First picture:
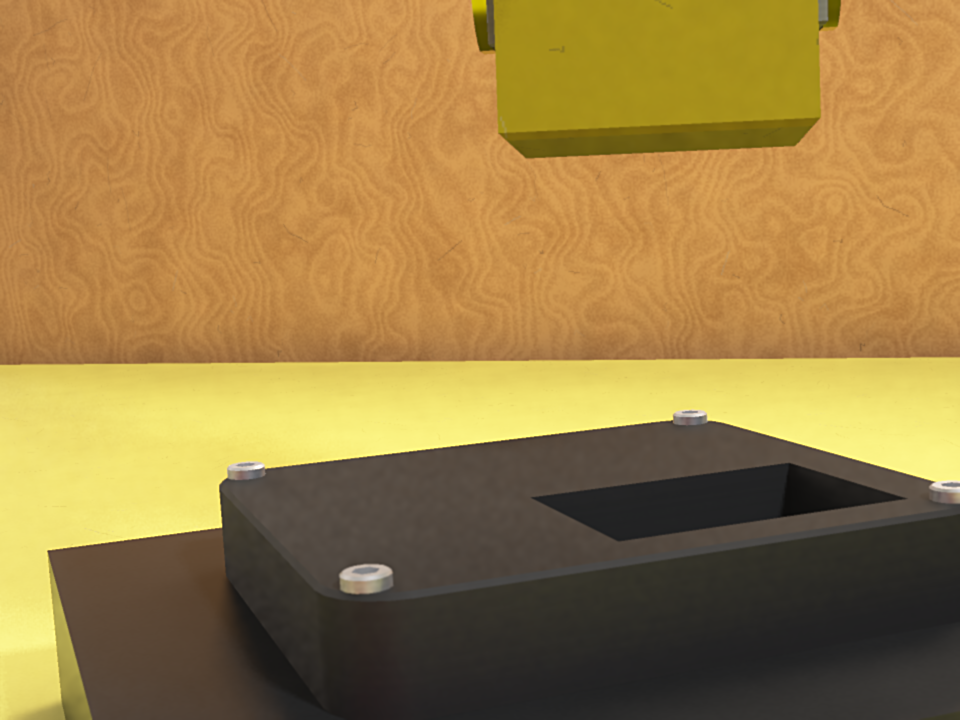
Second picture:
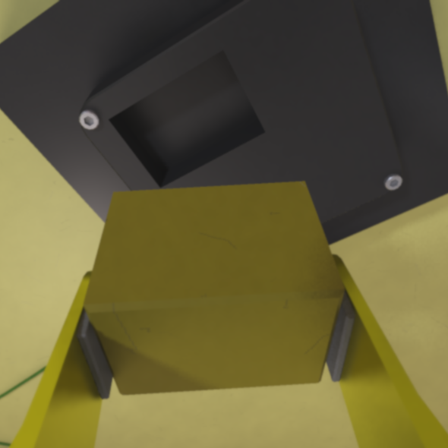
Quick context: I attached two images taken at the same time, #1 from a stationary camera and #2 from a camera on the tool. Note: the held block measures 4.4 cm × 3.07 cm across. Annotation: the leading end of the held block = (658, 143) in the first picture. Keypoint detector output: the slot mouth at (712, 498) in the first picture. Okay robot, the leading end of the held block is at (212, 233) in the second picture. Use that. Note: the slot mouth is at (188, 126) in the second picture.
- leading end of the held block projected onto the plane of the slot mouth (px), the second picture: (206, 147)

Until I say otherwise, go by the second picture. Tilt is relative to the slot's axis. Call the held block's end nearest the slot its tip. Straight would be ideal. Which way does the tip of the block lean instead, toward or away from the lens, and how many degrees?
Toward the lens, 5°

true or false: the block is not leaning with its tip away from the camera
true

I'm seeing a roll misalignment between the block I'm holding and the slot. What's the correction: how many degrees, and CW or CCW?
27° CCW

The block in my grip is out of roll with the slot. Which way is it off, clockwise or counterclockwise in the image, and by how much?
Clockwise, by 27°.

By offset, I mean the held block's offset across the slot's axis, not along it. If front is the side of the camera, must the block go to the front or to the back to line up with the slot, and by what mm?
To the front, 8 mm.

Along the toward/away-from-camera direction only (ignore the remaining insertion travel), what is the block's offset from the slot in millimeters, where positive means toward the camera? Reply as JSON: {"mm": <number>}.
{"mm": -8}

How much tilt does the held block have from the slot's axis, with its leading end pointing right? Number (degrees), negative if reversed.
1

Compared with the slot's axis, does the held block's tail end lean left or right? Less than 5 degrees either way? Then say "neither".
neither
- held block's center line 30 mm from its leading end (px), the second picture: (217, 333)
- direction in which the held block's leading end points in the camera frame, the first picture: [0.03, 1.00, 0.04]
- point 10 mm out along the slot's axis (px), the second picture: (188, 137)
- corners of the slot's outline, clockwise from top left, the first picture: (530, 497), (789, 462), (908, 498), (618, 541)
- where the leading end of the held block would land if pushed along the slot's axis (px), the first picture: (672, 486)
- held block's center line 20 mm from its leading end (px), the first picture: (654, 6)
